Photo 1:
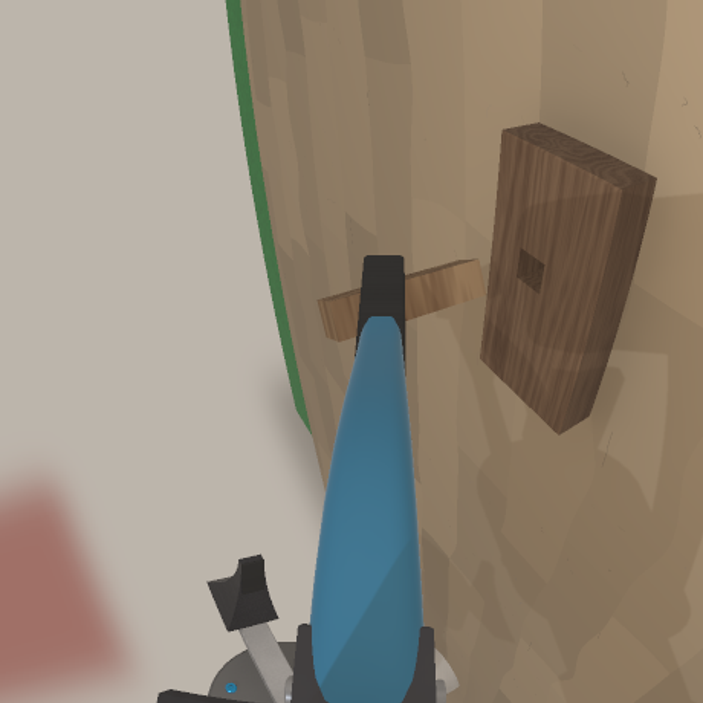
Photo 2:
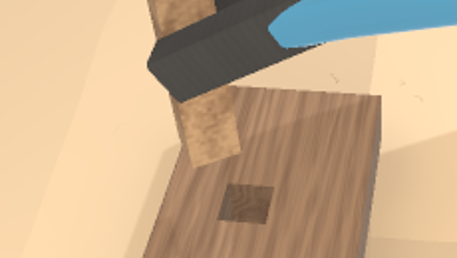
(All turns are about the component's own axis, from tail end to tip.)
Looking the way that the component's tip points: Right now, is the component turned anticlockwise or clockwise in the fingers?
Anticlockwise

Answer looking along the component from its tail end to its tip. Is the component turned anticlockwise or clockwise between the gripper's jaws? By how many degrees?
31° anticlockwise

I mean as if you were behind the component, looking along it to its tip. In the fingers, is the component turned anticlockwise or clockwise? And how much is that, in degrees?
31° anticlockwise

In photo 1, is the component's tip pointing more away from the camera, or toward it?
Away

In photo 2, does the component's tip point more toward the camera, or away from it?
Away

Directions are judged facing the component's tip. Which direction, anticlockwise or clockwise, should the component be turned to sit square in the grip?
Anticlockwise
